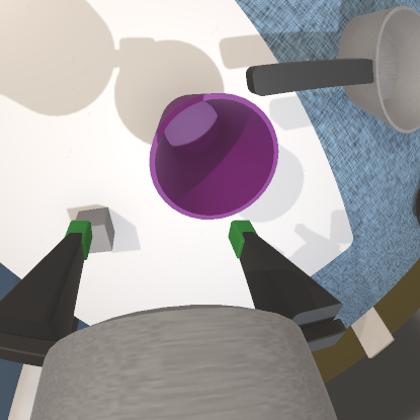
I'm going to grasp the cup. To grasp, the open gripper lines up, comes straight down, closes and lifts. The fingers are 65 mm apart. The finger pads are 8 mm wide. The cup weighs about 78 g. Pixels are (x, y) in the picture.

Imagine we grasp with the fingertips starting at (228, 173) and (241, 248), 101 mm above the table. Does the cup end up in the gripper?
No.
